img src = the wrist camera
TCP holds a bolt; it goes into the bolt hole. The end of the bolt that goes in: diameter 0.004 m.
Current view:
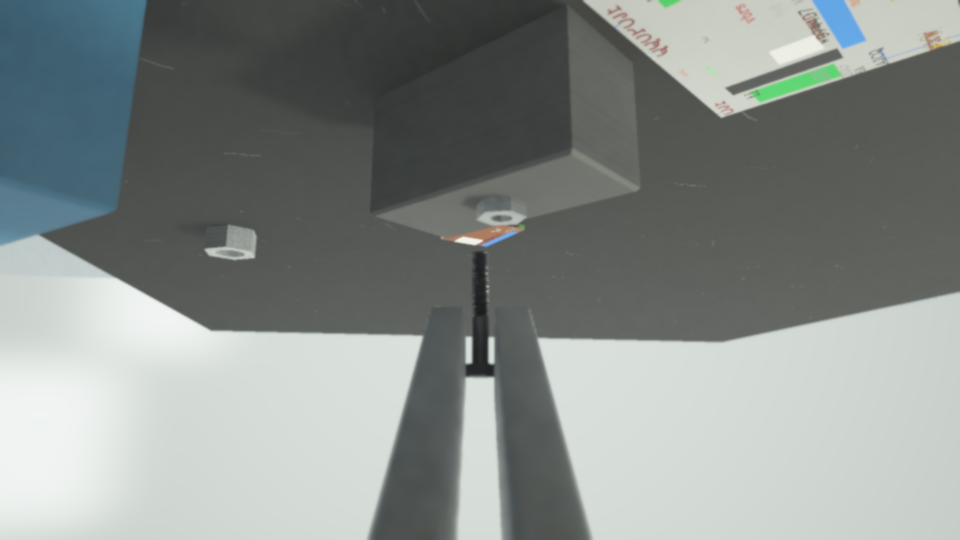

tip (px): (480, 253)
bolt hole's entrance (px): (501, 218)
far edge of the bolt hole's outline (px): (501, 221)
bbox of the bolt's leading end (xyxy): [471, 250, 488, 255]
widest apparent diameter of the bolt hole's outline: 22 px
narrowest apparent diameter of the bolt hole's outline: 7 px
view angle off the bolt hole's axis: 72.0 deg
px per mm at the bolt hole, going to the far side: 1.3
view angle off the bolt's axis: 75.3 deg
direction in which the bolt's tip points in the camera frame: [0.00, -0.97, 0.23]
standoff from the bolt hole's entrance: 9 mm
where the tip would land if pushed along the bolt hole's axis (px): (480, 217)

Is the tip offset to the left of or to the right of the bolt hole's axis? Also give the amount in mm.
left, 5 mm

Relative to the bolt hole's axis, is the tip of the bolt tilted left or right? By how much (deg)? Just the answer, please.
right, 0.1 deg
